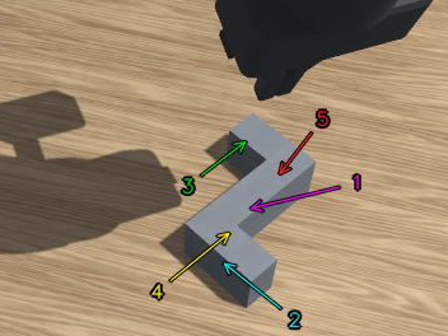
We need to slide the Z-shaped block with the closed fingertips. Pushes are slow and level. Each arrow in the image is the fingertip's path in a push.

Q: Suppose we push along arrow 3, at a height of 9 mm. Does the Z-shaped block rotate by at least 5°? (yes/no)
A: yes
